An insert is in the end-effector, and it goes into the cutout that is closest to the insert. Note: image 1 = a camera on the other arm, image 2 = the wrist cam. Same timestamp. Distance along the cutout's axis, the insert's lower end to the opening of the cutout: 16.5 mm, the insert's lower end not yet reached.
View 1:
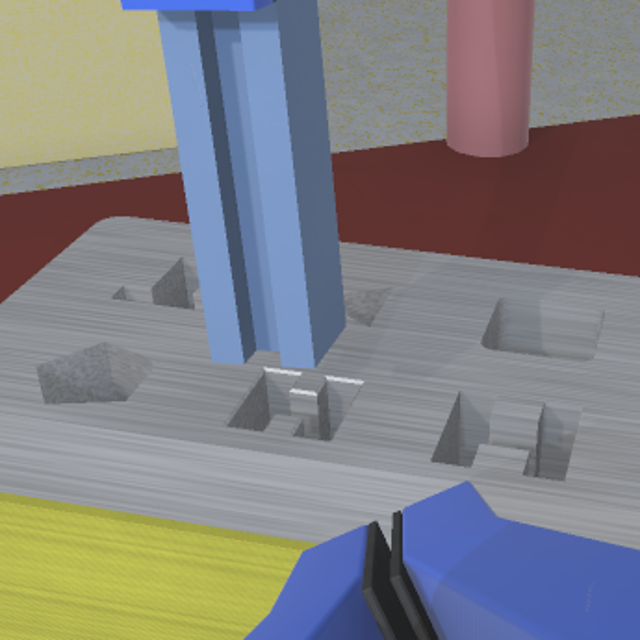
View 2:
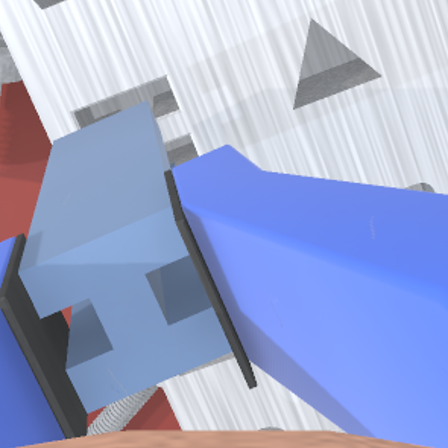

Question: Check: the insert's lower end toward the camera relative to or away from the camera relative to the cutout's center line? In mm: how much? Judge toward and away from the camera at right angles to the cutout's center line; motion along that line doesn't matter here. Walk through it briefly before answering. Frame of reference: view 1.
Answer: View 1: tip at [281, 343], cutout at [295, 402]
View 2: tip at [121, 165], cutout at [138, 140]
Let g be the gap along the axis, d the offset away from view 1's camera, and s the offset to the right in view 1
s ≈ -1.9 mm
In view 1 it looks 12.4 mm out along the axis: 0.83 g + 0.55 d = 12.4
In view 2 it looks 5.8 mm out along the axis: 0.31 g - 0.74 d + 0.6 s = 5.8
Solving: g = 16.6 mm, d = -2.4 mm
So: toward, 2.4 mm

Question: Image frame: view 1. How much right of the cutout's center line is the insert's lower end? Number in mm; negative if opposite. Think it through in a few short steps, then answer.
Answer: Tip at [281, 343], cutout at [295, 402]
Gap along the axis ≈ 16.5 mm
Pushed straight in, it lands at [287, 409]
Its miss has a component of 9.1 px left
Scale that way ≈ 4.7 px/mm
Offset = 9.1 / 4.7 = 1.9 mm
So: -1.9

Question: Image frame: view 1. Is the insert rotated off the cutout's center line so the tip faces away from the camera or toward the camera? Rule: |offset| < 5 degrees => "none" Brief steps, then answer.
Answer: Tip at [281, 343]
50 mm back along its center line: [250, 95]
If it were straight, that would be at [259, 103]
The difference has a component of 11.2 px away from the camera
At about 1.83 px/mm, that's 11.2 / 1.83 = 6.1 mm
Its back end leans asin(6.1 / 50) = 7° that way, so its tip points toward the camera
So: toward

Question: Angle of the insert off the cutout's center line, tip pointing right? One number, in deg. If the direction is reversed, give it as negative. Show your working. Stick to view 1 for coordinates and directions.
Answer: Tip at [281, 343]
50 mm back along its center line: [250, 95]
If it were straight, that would be at [259, 103]
The difference has a component of 7.8 px left
At about 5.59 px/mm, that's 7.8 / 5.59 = 1.4 mm
Its back end leans asin(1.4 / 50) = 2° that way, so its tip points right
So: 2
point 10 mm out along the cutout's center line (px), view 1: [292, 363]
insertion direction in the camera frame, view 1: [-0.03, 0.81, 0.59]
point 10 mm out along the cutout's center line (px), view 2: [137, 154]
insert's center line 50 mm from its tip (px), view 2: [125, 237]
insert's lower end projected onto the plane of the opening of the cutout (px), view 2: [124, 141]

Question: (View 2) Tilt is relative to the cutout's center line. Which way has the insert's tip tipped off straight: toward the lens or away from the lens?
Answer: Away from the lens, by 7°.

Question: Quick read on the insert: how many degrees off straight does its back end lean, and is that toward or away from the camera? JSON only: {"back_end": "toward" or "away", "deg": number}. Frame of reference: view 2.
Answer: {"back_end": "toward", "deg": 7}

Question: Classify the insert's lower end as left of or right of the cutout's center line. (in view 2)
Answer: left

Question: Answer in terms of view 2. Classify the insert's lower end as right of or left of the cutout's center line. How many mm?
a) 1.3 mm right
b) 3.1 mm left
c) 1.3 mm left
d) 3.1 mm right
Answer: b
